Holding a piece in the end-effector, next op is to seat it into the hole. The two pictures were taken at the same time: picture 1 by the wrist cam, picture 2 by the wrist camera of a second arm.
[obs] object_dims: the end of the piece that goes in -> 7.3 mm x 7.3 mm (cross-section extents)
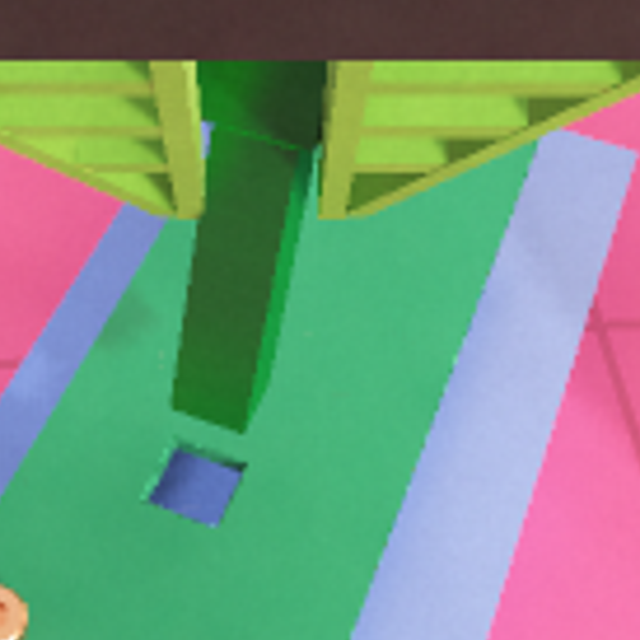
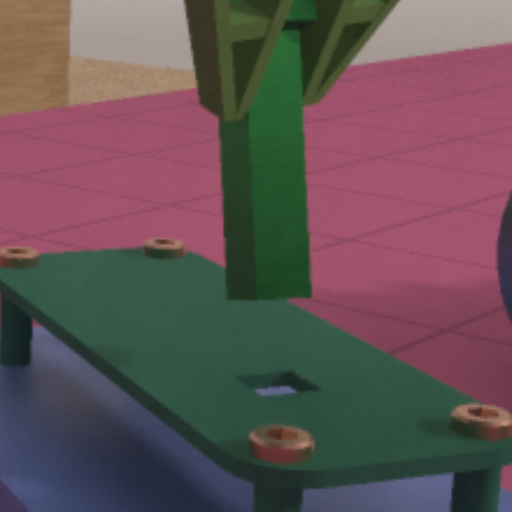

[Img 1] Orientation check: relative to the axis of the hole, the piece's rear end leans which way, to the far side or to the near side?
Far side
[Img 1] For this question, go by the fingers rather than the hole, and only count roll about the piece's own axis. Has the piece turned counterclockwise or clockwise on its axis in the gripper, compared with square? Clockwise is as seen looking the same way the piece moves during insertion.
Clockwise
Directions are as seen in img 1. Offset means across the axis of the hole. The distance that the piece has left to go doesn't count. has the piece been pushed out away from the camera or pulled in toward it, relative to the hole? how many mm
pushed out away from the camera, 4 mm
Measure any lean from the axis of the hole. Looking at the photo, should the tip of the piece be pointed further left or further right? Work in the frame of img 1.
It should be pointed further right.
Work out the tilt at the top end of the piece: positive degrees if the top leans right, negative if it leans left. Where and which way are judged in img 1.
+6°
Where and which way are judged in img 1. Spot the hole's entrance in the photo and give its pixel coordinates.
(195, 480)
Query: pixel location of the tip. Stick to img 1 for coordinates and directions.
(220, 397)
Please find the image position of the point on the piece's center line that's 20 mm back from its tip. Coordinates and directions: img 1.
(250, 226)
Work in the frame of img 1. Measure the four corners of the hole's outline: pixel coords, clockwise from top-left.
(175, 437), (246, 463), (215, 526), (143, 498)
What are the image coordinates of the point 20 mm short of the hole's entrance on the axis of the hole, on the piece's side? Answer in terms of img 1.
(198, 359)
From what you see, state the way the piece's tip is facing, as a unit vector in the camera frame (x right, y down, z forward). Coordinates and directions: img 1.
[-0.15, 0.80, 0.58]
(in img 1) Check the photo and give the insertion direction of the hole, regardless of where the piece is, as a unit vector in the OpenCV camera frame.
[-0.05, 0.66, 0.75]
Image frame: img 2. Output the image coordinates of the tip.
(268, 298)
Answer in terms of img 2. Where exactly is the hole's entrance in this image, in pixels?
(276, 382)
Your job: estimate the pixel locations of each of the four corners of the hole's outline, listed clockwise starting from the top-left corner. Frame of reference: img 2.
(233, 375), (289, 370), (321, 389), (263, 395)
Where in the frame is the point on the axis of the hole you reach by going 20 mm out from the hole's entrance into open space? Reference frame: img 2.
(287, 215)
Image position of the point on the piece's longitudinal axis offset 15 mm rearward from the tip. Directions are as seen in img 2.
(263, 172)
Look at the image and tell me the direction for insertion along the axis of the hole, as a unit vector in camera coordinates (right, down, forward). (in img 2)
[-0.02, 0.97, 0.24]
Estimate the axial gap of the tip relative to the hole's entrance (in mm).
9 mm
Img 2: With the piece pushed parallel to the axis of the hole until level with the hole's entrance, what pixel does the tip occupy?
(264, 371)
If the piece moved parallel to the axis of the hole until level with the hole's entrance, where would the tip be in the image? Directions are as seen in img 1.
(217, 449)
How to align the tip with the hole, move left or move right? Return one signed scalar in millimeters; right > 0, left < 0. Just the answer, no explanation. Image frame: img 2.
1
